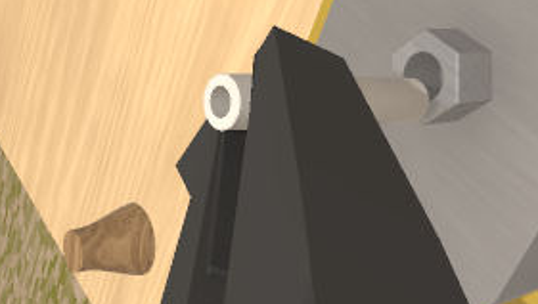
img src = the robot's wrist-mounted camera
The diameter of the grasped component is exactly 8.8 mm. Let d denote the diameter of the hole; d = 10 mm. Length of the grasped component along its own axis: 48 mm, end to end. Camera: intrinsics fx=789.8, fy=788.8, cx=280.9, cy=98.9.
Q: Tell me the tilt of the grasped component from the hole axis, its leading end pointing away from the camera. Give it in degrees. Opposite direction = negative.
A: +3
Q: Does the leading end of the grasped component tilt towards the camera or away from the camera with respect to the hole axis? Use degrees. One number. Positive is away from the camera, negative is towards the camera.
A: +3
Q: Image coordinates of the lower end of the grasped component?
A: [410, 100]
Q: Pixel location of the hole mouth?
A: [422, 77]
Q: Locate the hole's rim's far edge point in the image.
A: [403, 78]
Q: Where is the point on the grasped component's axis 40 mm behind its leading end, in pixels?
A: [257, 101]
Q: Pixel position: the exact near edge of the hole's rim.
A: [443, 75]
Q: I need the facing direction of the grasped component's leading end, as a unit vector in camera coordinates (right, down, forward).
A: [0.72, 0.00, 0.69]
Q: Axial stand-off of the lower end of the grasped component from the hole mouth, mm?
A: 2.9 mm
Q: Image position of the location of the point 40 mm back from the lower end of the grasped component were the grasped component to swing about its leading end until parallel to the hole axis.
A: [249, 114]
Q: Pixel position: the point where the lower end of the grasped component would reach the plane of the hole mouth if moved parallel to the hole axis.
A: [419, 99]
